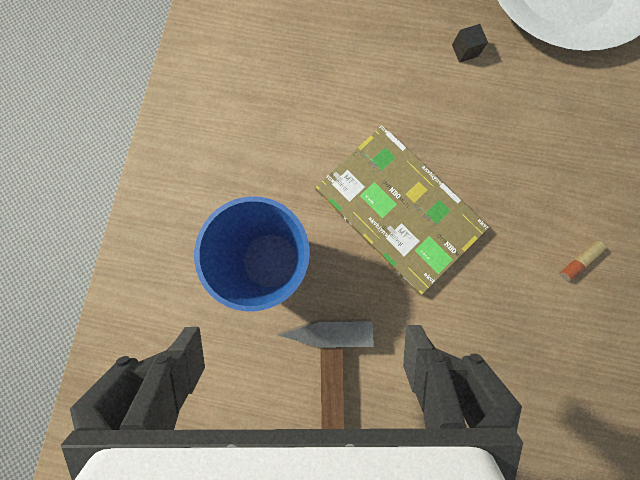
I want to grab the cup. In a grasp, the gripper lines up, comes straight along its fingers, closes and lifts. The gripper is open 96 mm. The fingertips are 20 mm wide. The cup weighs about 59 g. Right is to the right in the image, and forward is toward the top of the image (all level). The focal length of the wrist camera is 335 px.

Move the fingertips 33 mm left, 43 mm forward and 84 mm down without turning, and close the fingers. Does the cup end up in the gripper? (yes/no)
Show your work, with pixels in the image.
Open fingertips: (201, 267) and (330, 266)
Their height above the table: 55 mm
Way in: clear.
The fingers overlap it by 35 mm from their tips.
Width at the pads: 72 mm
Once gripped, the pads press on it about 10° from head-on.
Weight: about 59 g
Center of mass: (263, 257)
The pads can hold that.
Answer: yes
